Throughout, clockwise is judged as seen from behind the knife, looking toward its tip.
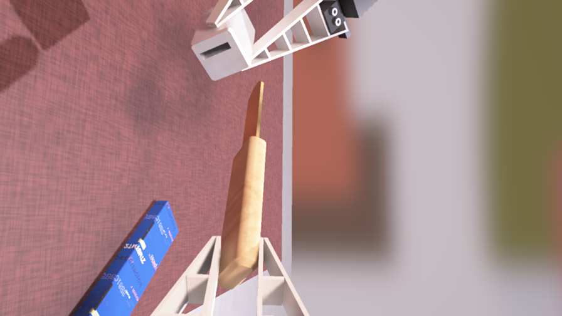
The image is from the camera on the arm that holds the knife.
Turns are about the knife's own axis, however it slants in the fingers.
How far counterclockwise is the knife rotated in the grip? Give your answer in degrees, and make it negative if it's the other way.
-28.1
